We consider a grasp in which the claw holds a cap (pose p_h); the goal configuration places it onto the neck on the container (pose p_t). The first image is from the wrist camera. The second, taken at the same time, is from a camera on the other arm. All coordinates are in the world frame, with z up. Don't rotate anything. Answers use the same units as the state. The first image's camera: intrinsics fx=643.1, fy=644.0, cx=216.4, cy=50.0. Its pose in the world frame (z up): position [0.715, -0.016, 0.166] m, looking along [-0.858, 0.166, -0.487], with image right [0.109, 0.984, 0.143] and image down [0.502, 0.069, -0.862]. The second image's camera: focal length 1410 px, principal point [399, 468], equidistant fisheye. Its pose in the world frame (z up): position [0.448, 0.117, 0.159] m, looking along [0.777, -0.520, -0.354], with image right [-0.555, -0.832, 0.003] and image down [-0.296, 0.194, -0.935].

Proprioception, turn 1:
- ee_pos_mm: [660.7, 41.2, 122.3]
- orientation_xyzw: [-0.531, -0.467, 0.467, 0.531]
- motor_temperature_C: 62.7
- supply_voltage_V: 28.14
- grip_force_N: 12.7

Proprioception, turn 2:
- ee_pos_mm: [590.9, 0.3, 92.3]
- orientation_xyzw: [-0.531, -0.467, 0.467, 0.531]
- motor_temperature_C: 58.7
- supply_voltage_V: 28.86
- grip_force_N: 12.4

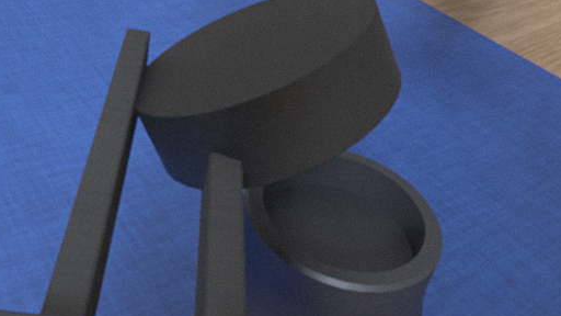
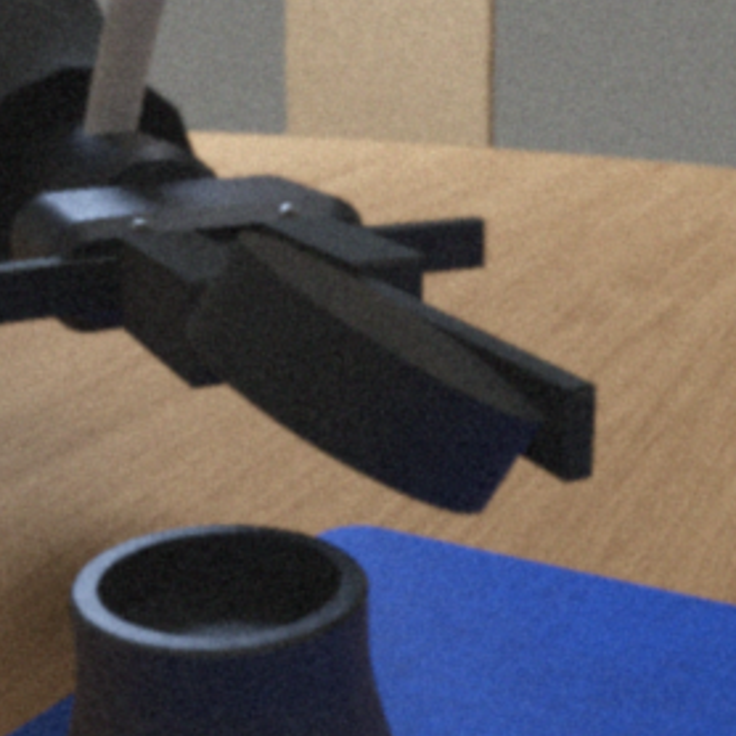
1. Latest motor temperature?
58.7 C
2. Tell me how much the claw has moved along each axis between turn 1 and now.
[-69.8, -40.9, -30.0]
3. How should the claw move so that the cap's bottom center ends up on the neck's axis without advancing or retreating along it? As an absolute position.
[593.7, 18.9, 92.3]
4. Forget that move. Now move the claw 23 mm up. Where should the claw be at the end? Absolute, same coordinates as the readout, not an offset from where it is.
[590.9, 0.3, 115.3]
